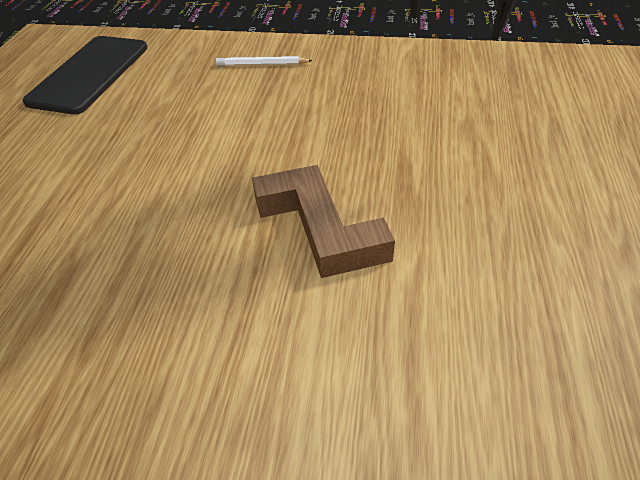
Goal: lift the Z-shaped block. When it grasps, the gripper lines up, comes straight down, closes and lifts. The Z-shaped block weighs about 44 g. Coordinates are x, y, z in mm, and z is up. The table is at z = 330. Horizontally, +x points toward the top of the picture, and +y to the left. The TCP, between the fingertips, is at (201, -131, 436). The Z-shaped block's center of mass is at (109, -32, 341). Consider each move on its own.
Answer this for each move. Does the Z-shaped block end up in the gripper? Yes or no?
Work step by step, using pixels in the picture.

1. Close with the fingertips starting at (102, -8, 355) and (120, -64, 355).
Open fingertips: (284, 212) and (361, 193)
Their height above the table: 25 mm
Way in: clear.
Between the pads: nothing. They close 3 mm short of it.
Answer: No

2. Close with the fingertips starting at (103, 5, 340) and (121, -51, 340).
Open fingertips: (268, 225) and (343, 206)
Their height above the table: 10 mm
Way in: clear.
The fingers overlap it by 11 mm from their tips.
Width at the pads: 22 mm
Once gripped, the pads press on it head-on.
Weight: about 44 g
Center of mass: (319, 217), 5 mm horizontally from the middle of where it's gripped
The pads can hold that.
Answer: Yes

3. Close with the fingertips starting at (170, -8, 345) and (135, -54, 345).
Open fingertips: (288, 161) and (347, 188)
Their height above the table: 15 mm
Way in: clear.
The fingers overlap it by 6 mm from their tips.
They meet a corner or a slope.
That's too steep for friction to hold.
Answer: No
